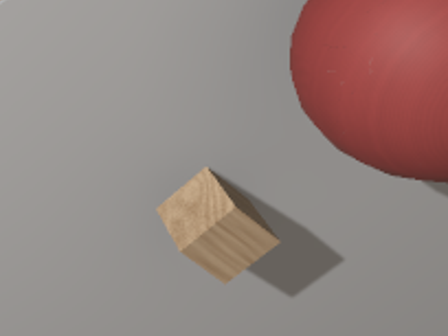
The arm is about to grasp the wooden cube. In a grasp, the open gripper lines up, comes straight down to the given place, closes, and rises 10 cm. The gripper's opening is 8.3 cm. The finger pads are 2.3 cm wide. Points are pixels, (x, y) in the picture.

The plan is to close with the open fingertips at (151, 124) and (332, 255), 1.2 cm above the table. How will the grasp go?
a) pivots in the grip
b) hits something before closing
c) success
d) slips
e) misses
c
